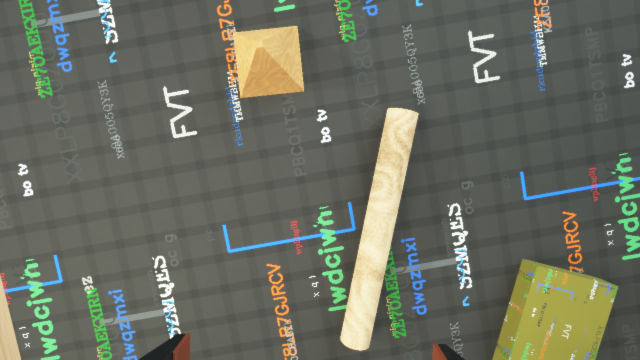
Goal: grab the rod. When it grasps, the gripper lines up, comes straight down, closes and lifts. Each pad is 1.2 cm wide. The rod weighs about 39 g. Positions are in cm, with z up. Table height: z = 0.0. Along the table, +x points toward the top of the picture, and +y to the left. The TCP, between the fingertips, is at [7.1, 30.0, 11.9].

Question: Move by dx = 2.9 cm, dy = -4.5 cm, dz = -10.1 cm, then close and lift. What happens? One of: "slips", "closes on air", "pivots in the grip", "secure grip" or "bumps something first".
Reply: slips

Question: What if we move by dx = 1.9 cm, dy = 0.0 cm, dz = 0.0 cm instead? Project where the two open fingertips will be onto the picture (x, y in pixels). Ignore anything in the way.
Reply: [189, 302] and [433, 312]

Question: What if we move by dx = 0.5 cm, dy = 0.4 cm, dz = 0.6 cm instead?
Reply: [175, 342] and [428, 353]
